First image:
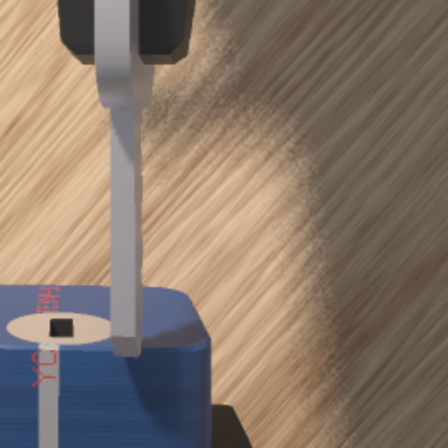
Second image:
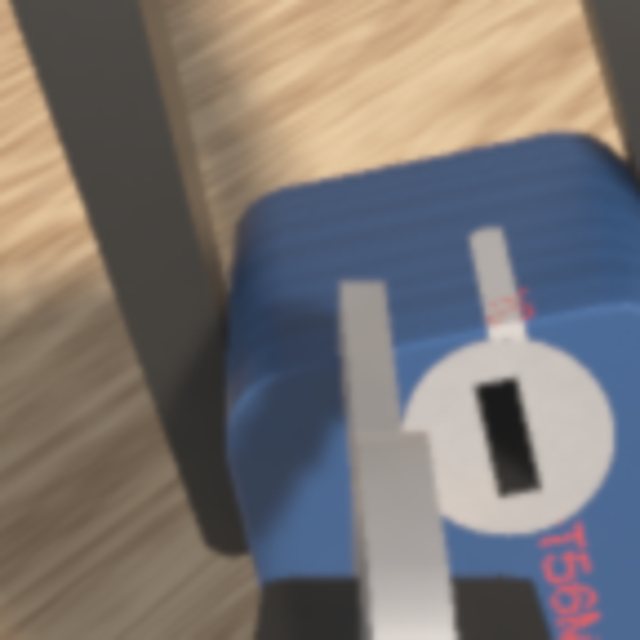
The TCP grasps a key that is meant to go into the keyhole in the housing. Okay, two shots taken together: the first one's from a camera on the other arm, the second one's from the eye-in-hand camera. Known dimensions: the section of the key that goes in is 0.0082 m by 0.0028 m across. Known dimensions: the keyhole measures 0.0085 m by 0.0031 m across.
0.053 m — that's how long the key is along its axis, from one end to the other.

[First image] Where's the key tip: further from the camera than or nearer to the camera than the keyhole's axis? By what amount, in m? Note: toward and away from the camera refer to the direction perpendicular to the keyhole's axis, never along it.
0.0104 m nearer
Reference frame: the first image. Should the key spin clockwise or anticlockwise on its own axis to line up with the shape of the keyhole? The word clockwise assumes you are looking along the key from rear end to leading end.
anticlockwise
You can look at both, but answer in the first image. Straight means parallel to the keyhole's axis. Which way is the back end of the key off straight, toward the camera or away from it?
Away from the camera, by 2°.
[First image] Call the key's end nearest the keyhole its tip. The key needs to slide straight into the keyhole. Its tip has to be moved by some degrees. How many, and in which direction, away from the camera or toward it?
2 degrees, away from the camera.
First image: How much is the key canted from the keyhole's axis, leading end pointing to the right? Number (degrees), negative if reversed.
0
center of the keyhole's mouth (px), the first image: (61, 327)
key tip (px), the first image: (127, 353)
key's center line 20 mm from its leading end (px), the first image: (127, 182)
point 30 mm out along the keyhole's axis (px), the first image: (62, 95)
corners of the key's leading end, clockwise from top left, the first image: (117, 350), (140, 351), (138, 357), (114, 355)
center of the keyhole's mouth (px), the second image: (507, 437)
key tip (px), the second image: (360, 317)
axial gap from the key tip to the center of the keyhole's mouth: 0.0002 m
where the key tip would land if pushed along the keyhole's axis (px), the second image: (360, 315)
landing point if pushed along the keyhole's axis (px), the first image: (127, 355)
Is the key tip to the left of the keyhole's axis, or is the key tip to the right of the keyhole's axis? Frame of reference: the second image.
left
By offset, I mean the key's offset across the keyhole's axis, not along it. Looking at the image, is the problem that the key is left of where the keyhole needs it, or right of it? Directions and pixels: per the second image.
It's left of it.
